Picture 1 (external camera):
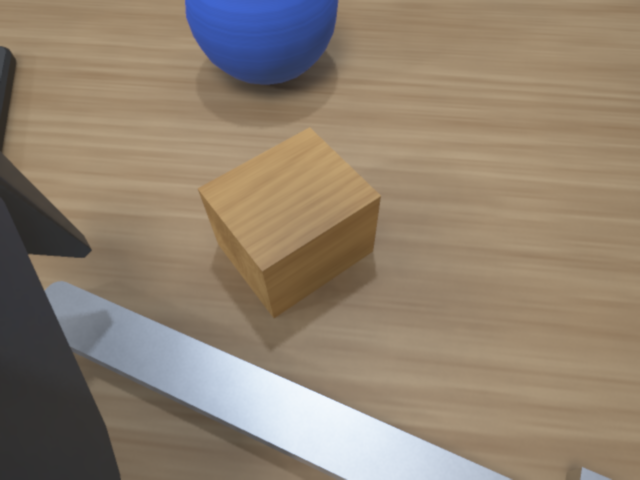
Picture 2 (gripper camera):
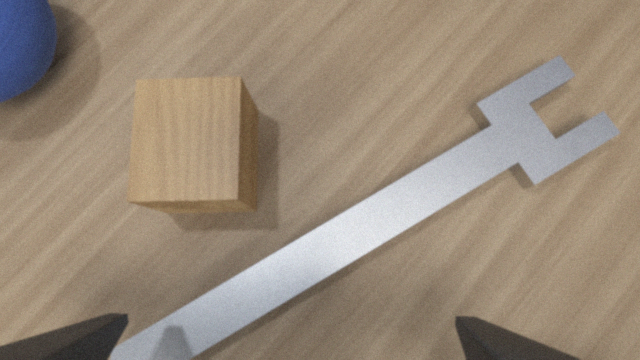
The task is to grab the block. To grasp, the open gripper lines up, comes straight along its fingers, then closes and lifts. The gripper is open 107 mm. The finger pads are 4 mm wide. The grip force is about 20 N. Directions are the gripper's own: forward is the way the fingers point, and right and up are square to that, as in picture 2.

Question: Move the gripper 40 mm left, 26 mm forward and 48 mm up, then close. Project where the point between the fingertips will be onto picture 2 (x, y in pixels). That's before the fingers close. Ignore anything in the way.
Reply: [184, 161]

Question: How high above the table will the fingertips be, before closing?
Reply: 37 mm

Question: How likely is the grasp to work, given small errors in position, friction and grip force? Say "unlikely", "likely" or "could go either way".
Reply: could go either way
